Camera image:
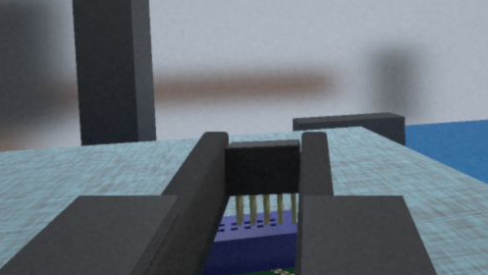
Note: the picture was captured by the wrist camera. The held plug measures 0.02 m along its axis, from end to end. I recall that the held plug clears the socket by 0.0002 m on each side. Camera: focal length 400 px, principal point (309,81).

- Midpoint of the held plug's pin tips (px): (267,221)
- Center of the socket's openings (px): (247,225)
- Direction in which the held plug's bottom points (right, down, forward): [0.05, 1.00, 0.04]
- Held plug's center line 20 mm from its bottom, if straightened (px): (264,145)
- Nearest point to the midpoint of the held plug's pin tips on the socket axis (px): (246,212)
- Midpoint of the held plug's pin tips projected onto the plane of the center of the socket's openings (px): (268,235)

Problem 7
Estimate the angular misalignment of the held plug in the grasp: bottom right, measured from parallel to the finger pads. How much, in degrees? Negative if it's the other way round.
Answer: 2.7

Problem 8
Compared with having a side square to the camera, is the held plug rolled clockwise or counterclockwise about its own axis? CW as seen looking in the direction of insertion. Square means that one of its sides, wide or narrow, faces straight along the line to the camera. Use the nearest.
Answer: Clockwise

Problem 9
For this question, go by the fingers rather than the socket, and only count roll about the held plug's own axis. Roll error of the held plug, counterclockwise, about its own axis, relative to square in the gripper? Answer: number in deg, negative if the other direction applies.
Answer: -0.8

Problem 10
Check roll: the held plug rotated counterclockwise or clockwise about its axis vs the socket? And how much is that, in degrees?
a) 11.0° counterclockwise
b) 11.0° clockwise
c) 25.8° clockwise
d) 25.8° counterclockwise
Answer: b

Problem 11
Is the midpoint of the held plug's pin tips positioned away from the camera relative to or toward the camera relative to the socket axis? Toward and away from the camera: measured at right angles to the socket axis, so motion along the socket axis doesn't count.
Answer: Toward

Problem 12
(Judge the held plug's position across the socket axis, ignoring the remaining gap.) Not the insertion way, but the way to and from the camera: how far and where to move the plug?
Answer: 7.8 mm farther from the camera
